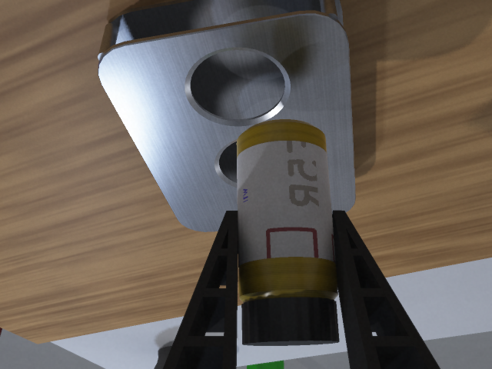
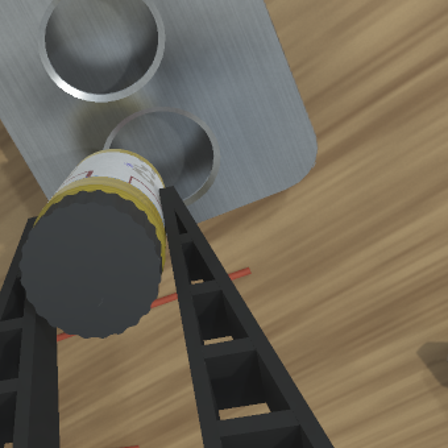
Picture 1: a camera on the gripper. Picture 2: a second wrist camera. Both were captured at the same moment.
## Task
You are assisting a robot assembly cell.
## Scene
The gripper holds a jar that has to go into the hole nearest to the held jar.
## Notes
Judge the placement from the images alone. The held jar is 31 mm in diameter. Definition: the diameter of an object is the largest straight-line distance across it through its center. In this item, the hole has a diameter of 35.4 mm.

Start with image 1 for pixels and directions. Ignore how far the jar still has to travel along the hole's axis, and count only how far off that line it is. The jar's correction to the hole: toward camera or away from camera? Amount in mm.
Toward camera, 3 mm.

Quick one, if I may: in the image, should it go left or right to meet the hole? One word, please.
left

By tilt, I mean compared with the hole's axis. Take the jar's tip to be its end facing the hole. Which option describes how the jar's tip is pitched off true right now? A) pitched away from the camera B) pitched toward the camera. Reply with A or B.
B

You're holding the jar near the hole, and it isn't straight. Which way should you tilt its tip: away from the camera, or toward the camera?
away
